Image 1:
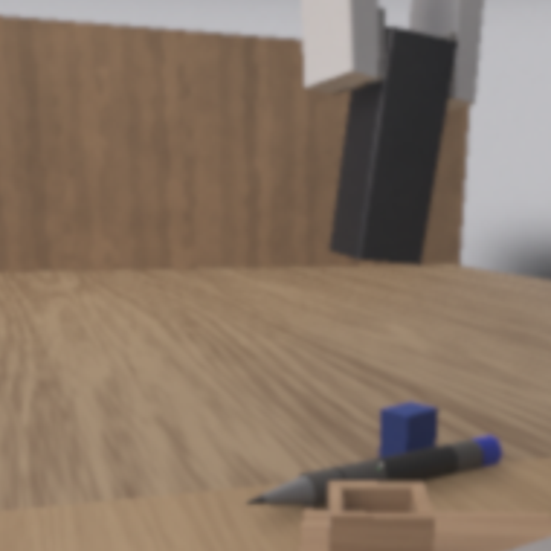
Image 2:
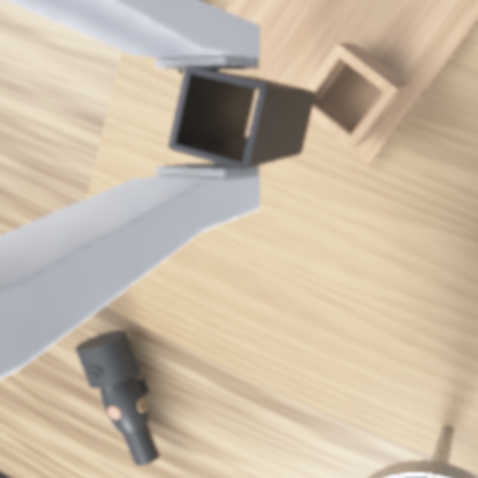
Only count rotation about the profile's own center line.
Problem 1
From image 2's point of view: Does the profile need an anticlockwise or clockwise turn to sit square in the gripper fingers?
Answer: Anticlockwise

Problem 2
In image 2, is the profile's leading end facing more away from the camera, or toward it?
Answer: Away

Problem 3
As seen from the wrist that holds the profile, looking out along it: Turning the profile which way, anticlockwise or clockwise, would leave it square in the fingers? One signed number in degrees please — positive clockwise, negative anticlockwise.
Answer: -14

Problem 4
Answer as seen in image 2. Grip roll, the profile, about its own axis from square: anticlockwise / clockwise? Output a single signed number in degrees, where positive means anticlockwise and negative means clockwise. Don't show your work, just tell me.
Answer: -14
